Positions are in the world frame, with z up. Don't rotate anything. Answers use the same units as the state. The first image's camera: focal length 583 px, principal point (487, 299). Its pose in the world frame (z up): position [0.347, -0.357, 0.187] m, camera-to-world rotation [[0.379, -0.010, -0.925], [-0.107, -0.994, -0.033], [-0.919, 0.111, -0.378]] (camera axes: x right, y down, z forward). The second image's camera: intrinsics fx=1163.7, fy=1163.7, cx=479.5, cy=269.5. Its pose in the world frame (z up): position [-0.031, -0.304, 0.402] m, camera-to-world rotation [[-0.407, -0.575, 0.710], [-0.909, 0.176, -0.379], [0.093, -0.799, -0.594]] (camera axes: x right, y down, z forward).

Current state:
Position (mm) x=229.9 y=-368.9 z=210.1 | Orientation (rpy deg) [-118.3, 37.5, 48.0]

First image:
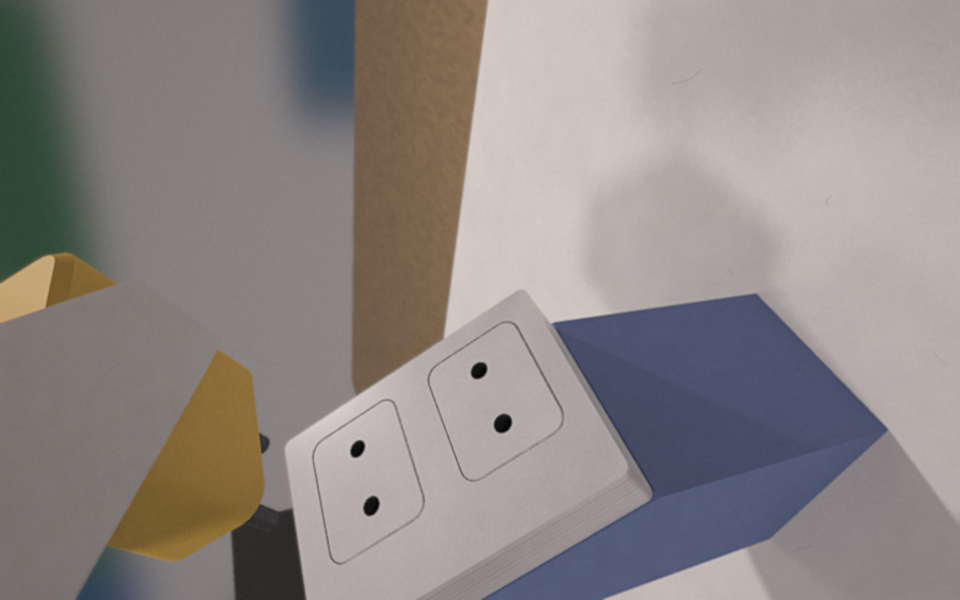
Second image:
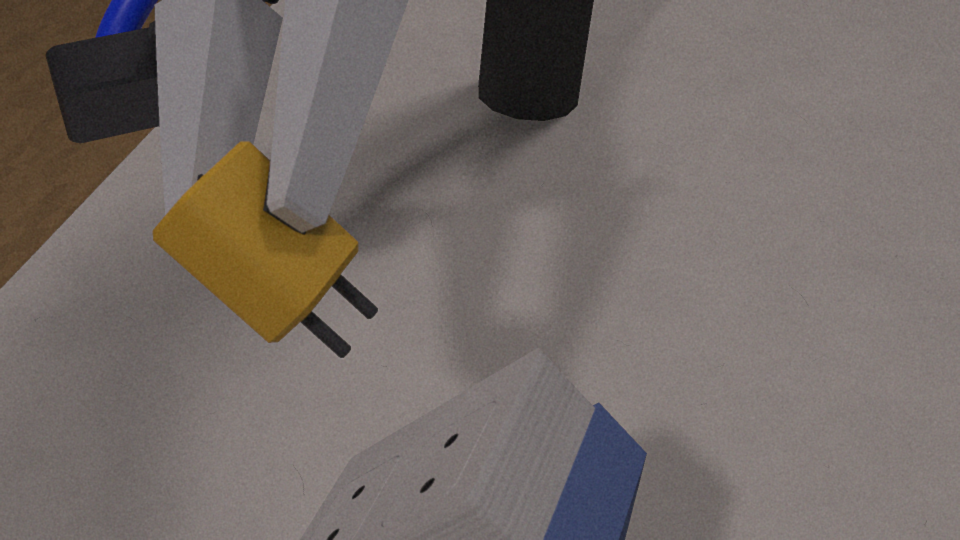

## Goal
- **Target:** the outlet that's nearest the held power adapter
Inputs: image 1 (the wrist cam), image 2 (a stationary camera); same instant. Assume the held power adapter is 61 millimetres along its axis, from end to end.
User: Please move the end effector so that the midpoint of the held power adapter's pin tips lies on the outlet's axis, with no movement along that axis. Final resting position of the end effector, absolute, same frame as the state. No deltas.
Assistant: x=220.1 y=-359.4 z=209.9
